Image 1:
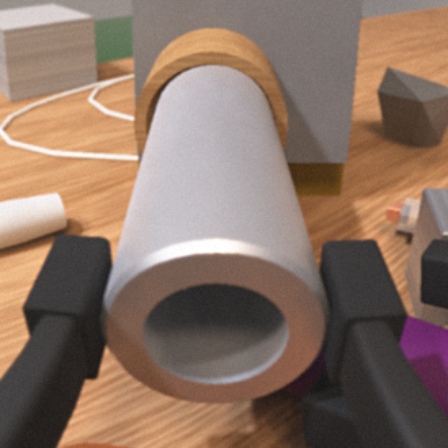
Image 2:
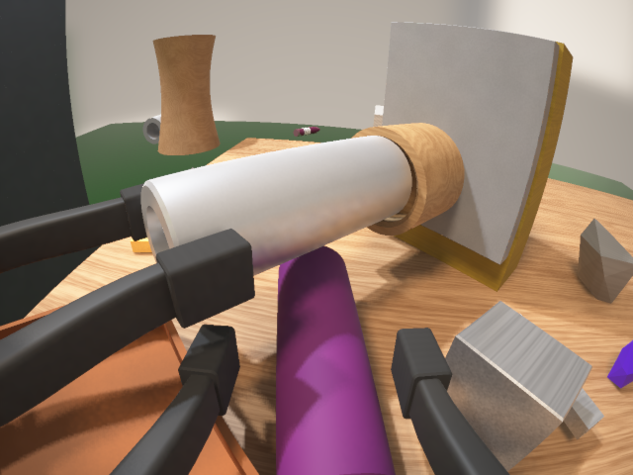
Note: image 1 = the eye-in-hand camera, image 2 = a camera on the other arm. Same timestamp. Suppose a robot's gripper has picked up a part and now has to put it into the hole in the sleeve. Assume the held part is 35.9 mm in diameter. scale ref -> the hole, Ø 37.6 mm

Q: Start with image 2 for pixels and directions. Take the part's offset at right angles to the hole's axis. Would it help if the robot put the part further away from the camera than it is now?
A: Yes
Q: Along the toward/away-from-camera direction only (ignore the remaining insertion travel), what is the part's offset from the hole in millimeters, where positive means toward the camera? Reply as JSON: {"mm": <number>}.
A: {"mm": 2}
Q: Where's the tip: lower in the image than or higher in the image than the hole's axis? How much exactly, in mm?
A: 3 mm higher
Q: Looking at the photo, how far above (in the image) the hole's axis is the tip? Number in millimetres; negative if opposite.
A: 3
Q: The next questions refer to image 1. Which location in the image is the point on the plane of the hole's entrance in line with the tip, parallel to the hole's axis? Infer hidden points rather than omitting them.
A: [213, 117]
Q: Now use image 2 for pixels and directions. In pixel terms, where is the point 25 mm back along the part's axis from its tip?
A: [336, 188]
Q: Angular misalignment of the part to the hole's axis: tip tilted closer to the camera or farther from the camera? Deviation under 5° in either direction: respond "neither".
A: neither
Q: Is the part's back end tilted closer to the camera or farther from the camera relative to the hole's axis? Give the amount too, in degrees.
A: 1° closer
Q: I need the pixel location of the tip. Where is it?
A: [377, 176]
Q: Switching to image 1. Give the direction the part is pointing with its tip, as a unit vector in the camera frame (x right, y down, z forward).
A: [-0.01, -0.31, 0.95]
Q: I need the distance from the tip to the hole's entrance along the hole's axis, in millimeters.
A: 3
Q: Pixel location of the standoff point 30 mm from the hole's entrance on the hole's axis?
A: [208, 170]
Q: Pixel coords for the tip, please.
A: [212, 120]
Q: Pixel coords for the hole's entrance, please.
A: [210, 127]
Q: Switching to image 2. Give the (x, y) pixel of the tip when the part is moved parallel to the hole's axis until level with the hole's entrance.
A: [381, 175]
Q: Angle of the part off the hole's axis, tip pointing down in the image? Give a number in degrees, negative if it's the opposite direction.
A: 0
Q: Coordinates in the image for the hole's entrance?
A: [379, 182]
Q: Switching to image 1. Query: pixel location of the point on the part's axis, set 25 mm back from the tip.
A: [213, 154]
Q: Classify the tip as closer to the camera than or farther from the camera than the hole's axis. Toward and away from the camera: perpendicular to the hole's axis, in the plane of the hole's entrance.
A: closer
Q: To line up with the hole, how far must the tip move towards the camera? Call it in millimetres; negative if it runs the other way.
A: -3
